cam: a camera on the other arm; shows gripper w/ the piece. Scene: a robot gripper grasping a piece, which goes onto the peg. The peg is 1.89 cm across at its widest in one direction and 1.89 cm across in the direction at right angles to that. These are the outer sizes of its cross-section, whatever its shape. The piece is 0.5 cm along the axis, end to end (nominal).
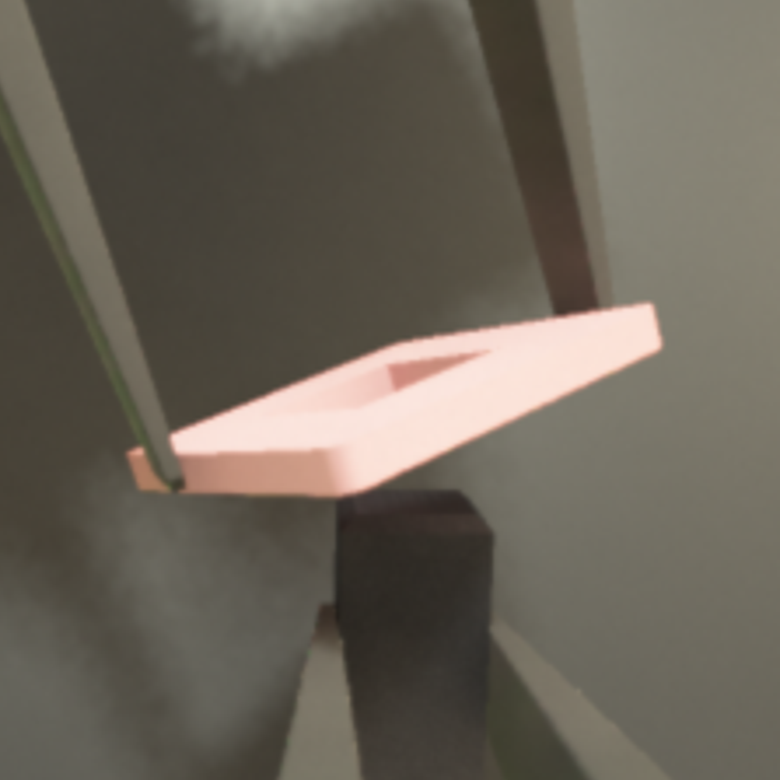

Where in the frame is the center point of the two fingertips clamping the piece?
(388, 408)
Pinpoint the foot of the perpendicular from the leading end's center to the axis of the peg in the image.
(412, 423)
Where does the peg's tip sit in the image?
(410, 501)
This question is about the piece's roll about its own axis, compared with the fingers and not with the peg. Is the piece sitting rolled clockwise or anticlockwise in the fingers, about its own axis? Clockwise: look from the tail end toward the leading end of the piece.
Anticlockwise
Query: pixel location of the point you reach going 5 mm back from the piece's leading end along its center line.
(374, 385)
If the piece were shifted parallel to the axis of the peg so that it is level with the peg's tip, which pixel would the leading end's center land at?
(384, 500)
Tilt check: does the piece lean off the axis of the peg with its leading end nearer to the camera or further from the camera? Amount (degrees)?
2° further
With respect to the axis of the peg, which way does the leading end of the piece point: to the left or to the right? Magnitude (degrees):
17° right
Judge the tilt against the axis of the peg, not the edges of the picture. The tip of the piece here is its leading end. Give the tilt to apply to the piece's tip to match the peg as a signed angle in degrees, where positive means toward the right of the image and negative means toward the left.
-17°
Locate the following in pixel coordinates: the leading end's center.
(385, 423)
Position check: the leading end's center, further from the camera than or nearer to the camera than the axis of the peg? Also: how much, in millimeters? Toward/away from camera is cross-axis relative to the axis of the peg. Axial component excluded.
0 mm
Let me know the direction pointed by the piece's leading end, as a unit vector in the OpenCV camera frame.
[0.30, 0.92, 0.25]
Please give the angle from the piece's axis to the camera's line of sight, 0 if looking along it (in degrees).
80
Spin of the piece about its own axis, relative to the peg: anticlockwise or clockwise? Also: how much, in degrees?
34° anticlockwise
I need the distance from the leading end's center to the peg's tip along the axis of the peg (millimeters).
10
